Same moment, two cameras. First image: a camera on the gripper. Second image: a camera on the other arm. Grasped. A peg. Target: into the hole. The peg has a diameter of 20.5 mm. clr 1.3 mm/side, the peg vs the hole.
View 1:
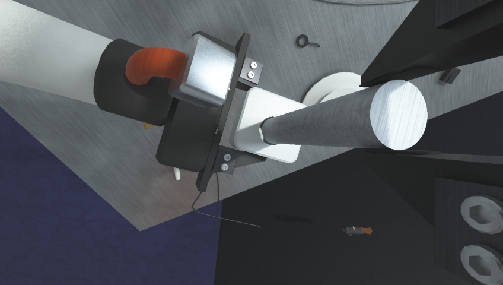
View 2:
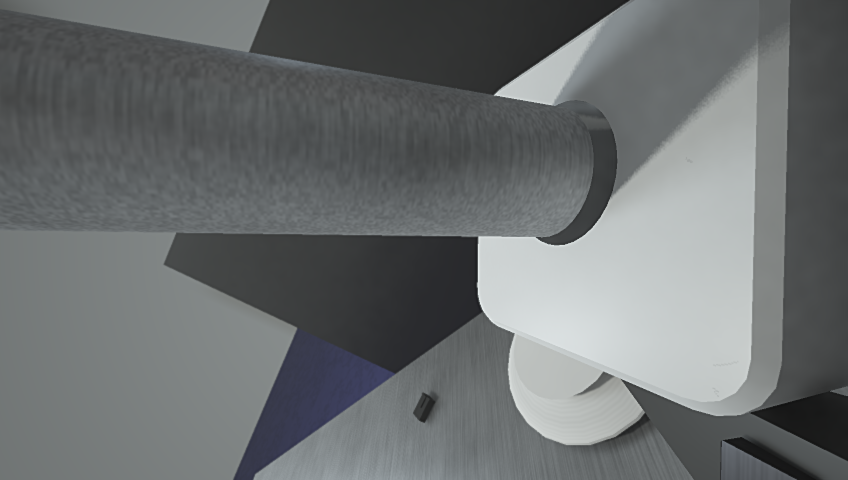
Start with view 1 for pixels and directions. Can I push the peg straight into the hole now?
Yes. It's lined up and straight, so guide it straight in.
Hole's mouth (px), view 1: (273, 130)
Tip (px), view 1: (274, 130)
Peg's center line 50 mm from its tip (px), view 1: (303, 127)
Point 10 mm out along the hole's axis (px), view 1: (277, 130)
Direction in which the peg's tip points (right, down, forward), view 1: [-0.23, -0.02, 0.97]
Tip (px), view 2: (543, 173)
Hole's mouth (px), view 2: (557, 175)
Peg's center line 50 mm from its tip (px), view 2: (179, 141)
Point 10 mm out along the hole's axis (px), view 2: (505, 170)
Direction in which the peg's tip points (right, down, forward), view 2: [0.93, 0.01, 0.36]
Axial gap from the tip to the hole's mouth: 2.8 mm
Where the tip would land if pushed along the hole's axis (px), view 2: (557, 175)
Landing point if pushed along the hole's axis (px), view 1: (273, 130)
